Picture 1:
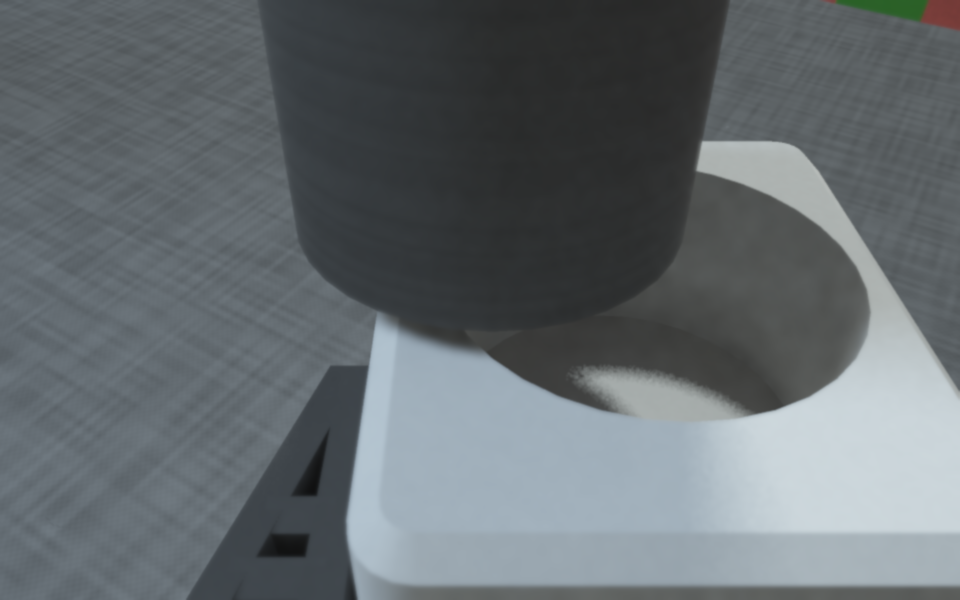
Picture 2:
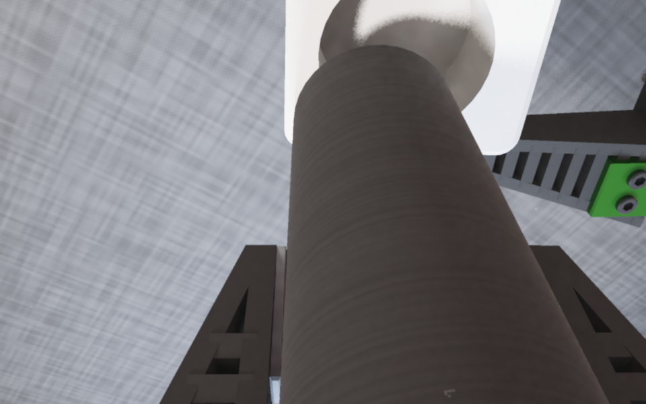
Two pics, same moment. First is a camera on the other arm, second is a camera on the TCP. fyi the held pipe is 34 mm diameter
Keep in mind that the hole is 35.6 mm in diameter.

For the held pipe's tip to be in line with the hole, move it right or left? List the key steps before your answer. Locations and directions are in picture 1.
Leading end at [489, 204], hole at [648, 266]
Gap along the axis ≈ 2.7 mm
Pushed straight in, it lands at [489, 230]
Its miss has a component of 162.0 px left
Scale that way ≈ 11.39 px/mm
Offset = 162.0 / 11.39 = 14.2 mm
Answer: right
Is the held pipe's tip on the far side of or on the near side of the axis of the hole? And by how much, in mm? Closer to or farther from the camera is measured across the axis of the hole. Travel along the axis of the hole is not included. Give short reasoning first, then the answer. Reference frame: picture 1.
Picture 1: leading end at [489, 204], hole at [648, 266]
Picture 2: leading end at [373, 123], hole at [406, 57]
Let g be the gap along the axis, d the offset away from picture 1's camera, and s the offset to the right in picture 1
s ≈ -14.2 mm
In picture 1 it looks 3.3 mm out along the axis: 0.81 g + 0.58 d + 0.07 s = 3.3
In picture 2 it looks 9.7 mm out along the axis: 0.39 g - 0.54 d - 0.74 s = 9.7
Solving: g = 2.8 mm, d = 3.5 mm
Answer: far side, 3.5 mm
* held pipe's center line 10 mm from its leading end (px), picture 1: [490, 99]
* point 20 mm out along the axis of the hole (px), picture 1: [687, 37]
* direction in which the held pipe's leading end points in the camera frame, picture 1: [0.00, 0.77, 0.64]
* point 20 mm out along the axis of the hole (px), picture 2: [423, 100]
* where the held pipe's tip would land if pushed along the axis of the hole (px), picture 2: [372, 117]
